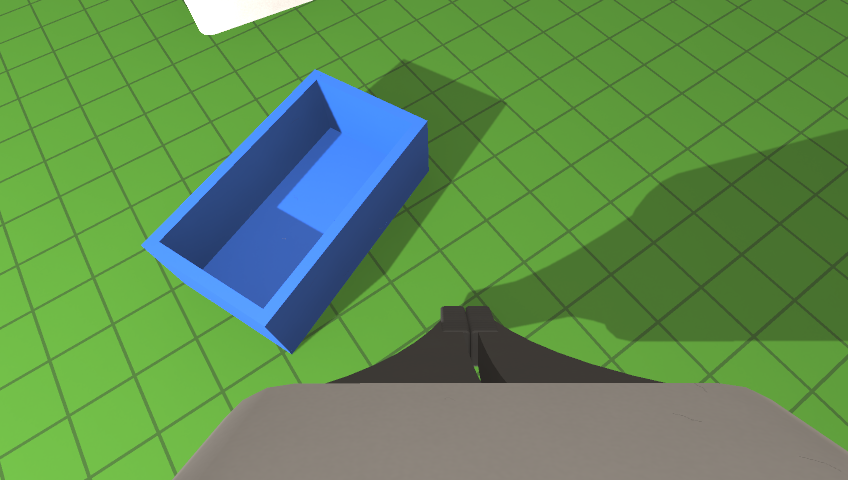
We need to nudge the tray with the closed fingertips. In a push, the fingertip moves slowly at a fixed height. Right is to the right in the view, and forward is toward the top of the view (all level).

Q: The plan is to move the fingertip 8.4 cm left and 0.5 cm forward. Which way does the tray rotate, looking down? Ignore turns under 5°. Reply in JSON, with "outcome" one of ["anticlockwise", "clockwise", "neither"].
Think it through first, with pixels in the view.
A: The push goes from (464, 321) to (227, 310).
In the view, it goes mostly left.
The center of mass is at (306, 208). Projected to the push's height, it's at (309, 216).
The push's line passes below the center of mass.
Pushing left, below the center of mass, turns it clockwise.
Answer: {"outcome": "clockwise"}
